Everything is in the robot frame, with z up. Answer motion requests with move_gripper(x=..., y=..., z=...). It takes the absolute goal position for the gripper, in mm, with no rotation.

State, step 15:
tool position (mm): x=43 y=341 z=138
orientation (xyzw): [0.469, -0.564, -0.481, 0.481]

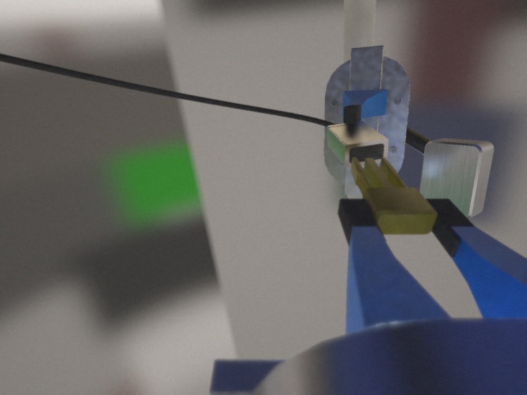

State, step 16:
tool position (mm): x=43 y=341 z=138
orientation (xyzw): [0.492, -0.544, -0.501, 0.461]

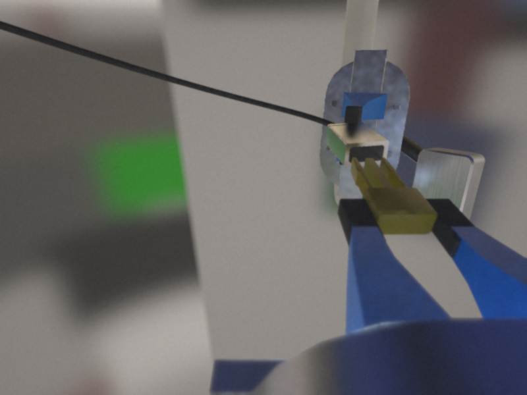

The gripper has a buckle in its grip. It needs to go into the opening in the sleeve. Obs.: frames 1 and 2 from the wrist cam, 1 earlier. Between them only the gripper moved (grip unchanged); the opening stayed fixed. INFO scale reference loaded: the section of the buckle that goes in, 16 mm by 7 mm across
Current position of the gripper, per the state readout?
x=43 y=341 z=138
